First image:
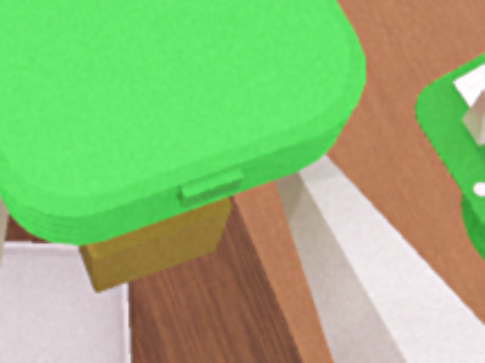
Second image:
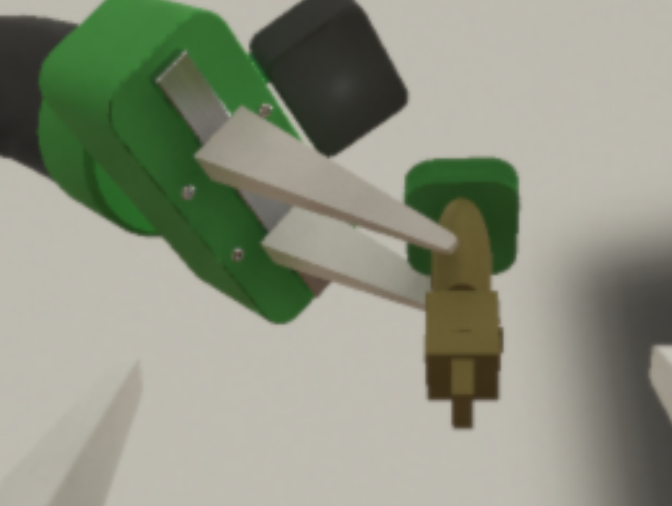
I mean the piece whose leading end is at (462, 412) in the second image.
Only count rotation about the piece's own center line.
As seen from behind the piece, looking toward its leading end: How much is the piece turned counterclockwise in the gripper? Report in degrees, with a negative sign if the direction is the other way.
19.3
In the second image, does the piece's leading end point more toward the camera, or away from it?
Toward
